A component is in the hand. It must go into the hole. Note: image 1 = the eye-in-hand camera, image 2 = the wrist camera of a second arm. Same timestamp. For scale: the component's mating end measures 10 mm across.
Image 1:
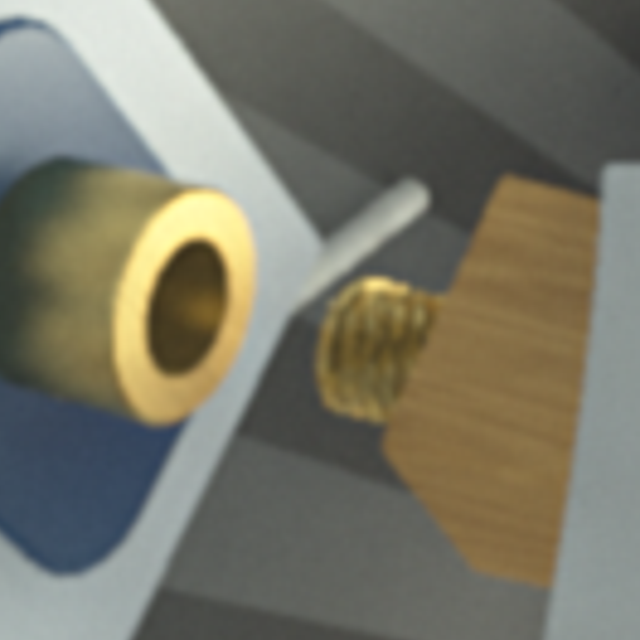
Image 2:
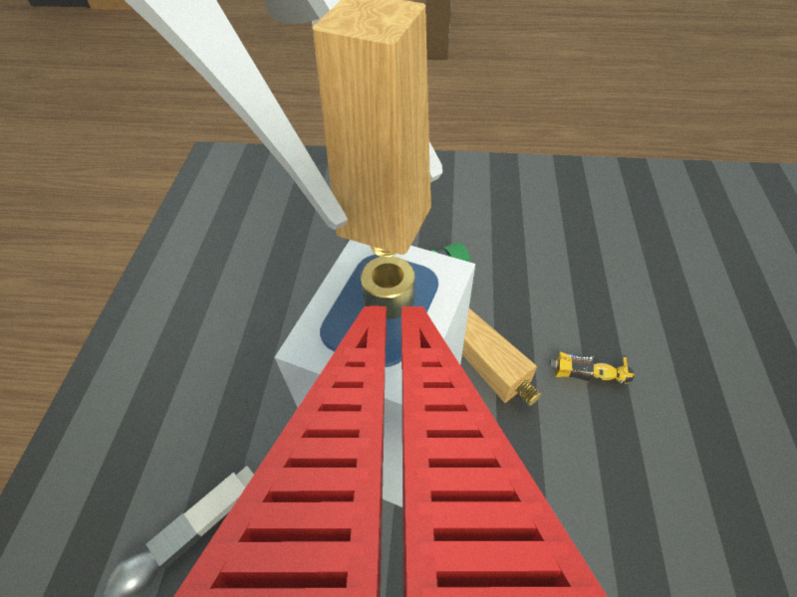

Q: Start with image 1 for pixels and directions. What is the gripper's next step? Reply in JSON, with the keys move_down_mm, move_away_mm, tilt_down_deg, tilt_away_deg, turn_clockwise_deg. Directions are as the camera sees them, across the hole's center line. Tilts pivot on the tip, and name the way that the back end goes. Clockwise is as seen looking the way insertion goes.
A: {"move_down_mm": 0.2, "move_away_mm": 0.2, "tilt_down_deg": 0, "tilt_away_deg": -1, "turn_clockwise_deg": 0}
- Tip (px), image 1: x=350, y=344
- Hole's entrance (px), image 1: x=188, y=307
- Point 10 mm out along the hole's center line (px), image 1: x=302, y=335
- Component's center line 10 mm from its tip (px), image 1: x=472, y=374
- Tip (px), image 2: x=386, y=246
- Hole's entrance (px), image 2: x=387, y=275
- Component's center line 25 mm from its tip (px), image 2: x=382, y=183
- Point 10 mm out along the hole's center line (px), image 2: x=386, y=255
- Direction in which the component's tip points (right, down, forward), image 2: [0.02, 0.59, 0.81]
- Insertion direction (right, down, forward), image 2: [0.02, 0.60, 0.80]
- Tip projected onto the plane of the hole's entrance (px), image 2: x=388, y=274
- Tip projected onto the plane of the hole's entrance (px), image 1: x=187, y=303

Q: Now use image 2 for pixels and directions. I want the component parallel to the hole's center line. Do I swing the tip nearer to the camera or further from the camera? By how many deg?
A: Nearer, 1 degree

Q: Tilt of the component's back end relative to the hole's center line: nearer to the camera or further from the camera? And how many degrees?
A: Nearer, 1 degree
